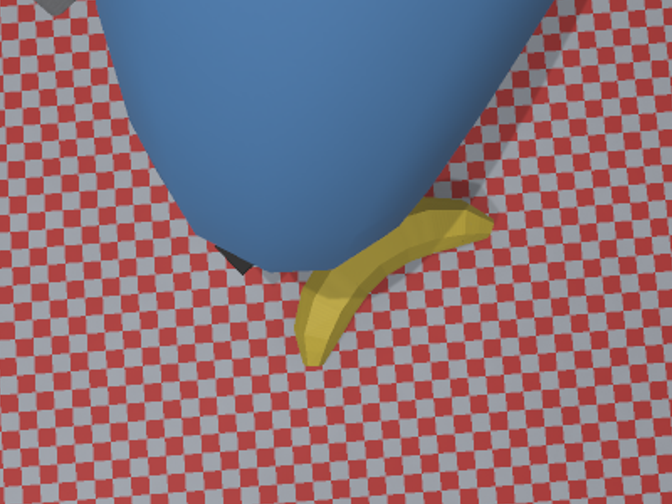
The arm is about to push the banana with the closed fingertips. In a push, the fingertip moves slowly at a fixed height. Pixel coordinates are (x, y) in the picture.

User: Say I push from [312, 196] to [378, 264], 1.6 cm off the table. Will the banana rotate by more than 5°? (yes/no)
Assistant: no
